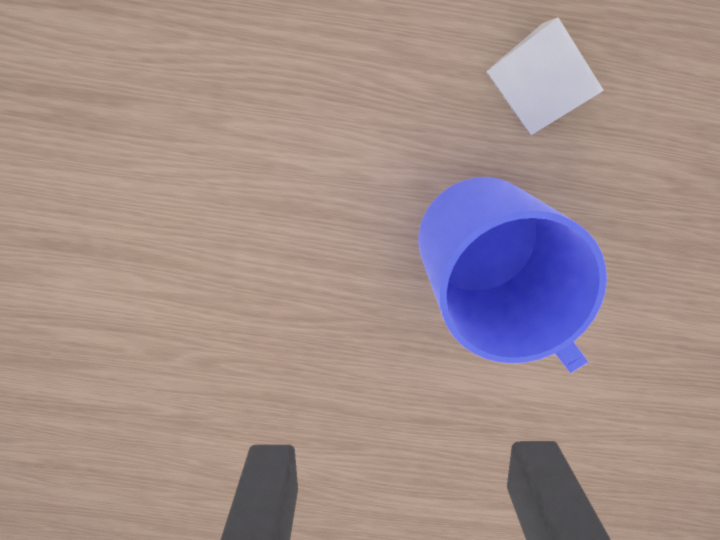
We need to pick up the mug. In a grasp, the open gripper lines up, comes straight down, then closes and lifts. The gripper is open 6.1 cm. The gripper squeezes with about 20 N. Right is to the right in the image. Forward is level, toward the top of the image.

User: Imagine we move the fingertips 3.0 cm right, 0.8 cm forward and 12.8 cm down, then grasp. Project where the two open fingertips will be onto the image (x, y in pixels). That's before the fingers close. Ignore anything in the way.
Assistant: (383, 277) and (496, 276)

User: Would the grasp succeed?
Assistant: Yes.

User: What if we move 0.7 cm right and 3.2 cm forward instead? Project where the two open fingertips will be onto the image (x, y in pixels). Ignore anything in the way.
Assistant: (317, 373) and (549, 370)
